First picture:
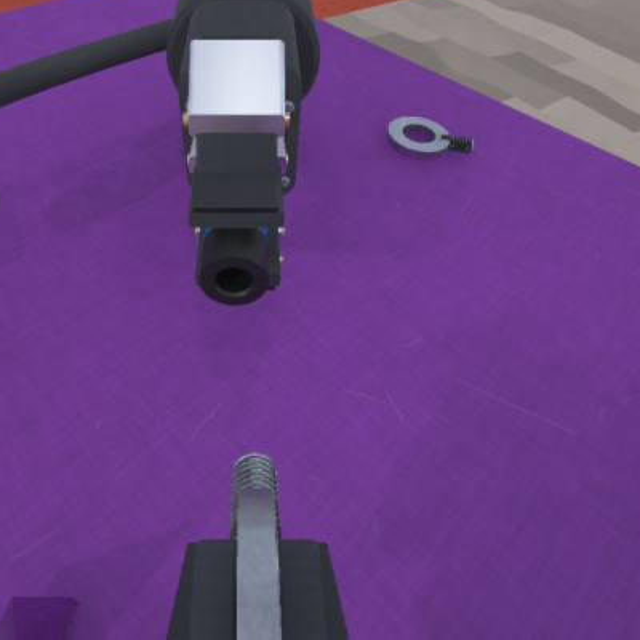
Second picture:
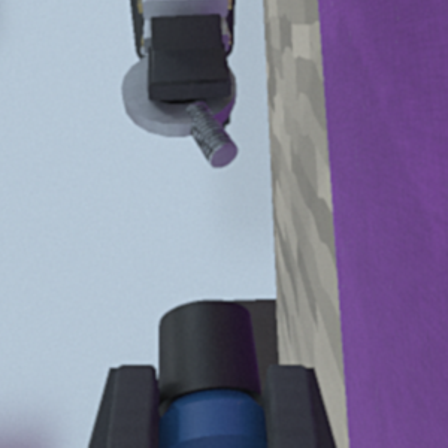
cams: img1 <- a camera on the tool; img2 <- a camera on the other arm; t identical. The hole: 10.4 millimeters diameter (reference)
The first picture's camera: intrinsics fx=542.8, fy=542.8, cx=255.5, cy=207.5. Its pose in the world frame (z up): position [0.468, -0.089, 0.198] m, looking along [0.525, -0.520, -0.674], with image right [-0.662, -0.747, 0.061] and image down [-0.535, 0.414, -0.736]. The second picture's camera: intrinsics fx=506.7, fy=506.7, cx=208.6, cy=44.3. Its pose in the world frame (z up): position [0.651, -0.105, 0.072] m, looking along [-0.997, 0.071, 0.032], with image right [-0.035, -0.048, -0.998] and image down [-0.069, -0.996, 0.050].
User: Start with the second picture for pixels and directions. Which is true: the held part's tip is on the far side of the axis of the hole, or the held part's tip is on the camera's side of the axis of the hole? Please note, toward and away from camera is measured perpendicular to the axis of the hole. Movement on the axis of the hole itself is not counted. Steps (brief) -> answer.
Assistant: The second picture: tip at [224, 156], hole at [205, 322]
The first picture: tip at [254, 470], hole at [234, 282]
Let g be the gap along the axis, d the offset away from the second picture's camera, and s the offset to the right in the second picture
s ≈ 8.7 mm
In the second picture it looks 41.9 mm out along the axis: 0.91 g - 0.4 d + 0.02 s = 41.9
In the first picture it looks 6.2 mm across the axis (right is positive): 1.0 d - 0.02 s = 6.2
Solving: g = 48.7 mm, d = 6.4 mm
Answer: Far side
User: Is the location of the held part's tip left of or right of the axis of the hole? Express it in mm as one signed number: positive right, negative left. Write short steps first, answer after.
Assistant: Tip at [224, 156], hole at [205, 322]
Gap along the axis ≈ 48.5 mm
Pushed straight in, it lands at [247, 330]
Its miss has a component of 40.8 px right
Scale that way ≈ 4.68 px/mm
Offset = 40.8 / 4.68 = 8.7 mm
Answer: 8.7
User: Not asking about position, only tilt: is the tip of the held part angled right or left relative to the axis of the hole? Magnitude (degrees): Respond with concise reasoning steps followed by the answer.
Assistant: Tip at [224, 156]
20 mm back along its center line: [195, 113]
If it were straight, that would be at [218, 108]
The difference has a component of 22.8 px left
At about 3.09 px/mm, that's 22.8 / 3.09 = 7.4 mm
Its rear end leans asin(7.4 / 20) = 22° that way, so its tip points right
Answer: Right, 22 degrees
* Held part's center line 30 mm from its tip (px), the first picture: [256, 603]
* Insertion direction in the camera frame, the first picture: [0.00, -0.62, 0.79]
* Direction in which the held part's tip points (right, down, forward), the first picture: [-0.02, -0.29, 0.96]
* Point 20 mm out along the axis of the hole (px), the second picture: [199, 235]
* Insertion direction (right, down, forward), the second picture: [0.08, 0.61, -0.79]
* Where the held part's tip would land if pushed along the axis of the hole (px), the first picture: [254, 304]
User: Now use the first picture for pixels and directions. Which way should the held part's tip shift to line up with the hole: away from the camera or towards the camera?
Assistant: Towards
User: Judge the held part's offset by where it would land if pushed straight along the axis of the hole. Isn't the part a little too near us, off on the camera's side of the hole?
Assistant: No
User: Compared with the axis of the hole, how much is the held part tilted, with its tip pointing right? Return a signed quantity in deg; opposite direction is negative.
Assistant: 0
